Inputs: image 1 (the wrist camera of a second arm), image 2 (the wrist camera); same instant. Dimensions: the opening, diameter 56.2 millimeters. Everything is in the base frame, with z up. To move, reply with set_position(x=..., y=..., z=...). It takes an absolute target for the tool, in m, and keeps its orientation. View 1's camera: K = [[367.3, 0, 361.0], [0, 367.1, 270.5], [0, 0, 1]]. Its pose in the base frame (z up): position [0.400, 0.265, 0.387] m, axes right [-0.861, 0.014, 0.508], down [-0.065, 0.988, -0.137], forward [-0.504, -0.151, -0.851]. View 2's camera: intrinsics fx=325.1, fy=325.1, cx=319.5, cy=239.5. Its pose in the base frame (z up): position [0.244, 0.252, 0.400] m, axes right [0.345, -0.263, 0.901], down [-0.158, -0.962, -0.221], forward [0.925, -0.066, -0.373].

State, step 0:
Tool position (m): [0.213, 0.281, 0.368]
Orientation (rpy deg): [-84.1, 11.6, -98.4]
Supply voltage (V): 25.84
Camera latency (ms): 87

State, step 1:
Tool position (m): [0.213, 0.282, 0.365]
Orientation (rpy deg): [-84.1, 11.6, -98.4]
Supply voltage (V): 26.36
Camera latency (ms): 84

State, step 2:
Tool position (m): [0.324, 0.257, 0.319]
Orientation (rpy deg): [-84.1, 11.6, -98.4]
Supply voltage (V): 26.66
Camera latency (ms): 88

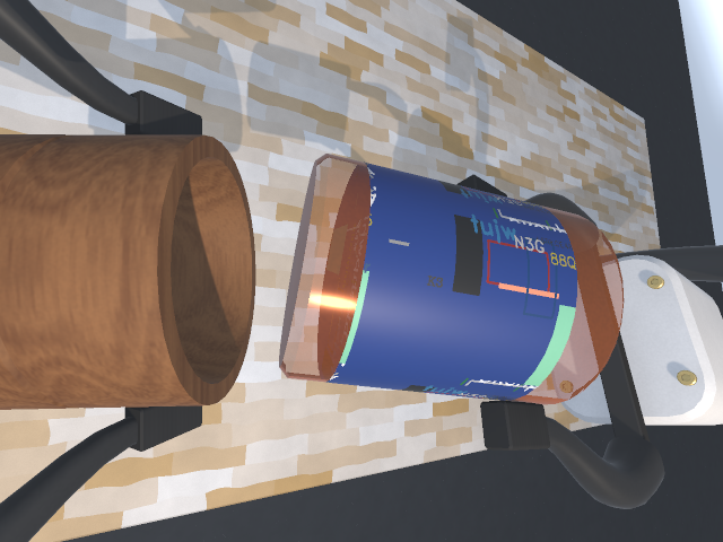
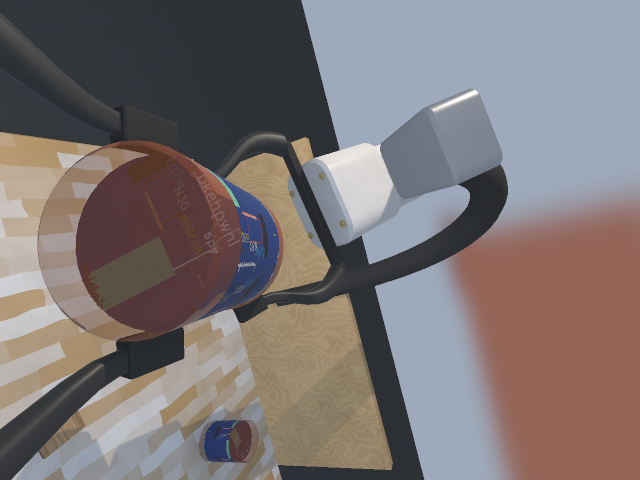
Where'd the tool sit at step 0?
[0.213, 0.281, 0.368]

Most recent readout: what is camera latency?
88 ms
